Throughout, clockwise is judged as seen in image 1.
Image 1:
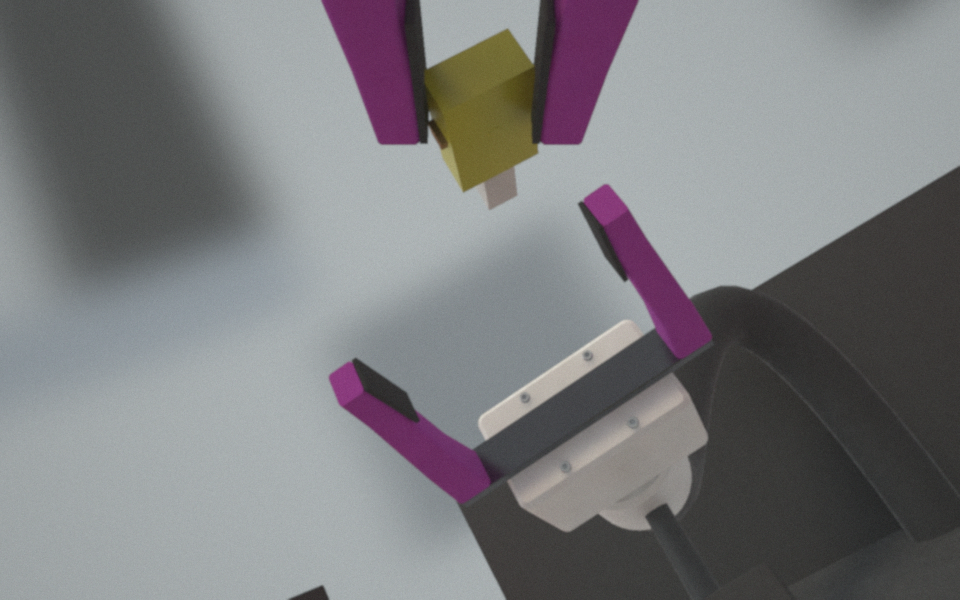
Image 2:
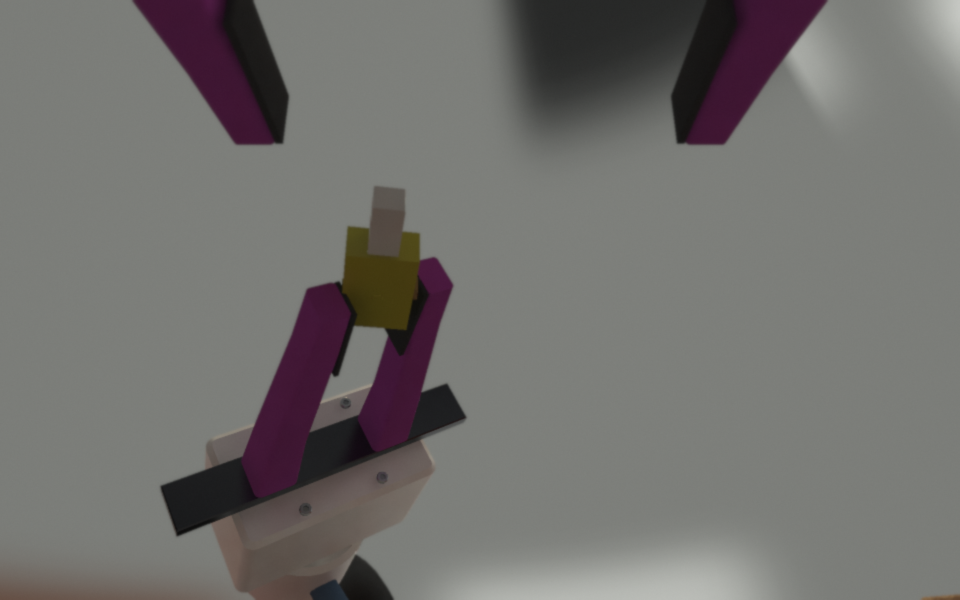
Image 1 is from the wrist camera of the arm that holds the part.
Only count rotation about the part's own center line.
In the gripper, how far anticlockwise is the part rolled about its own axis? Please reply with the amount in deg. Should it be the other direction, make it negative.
28

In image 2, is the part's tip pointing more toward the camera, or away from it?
Toward

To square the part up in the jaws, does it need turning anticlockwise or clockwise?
Clockwise
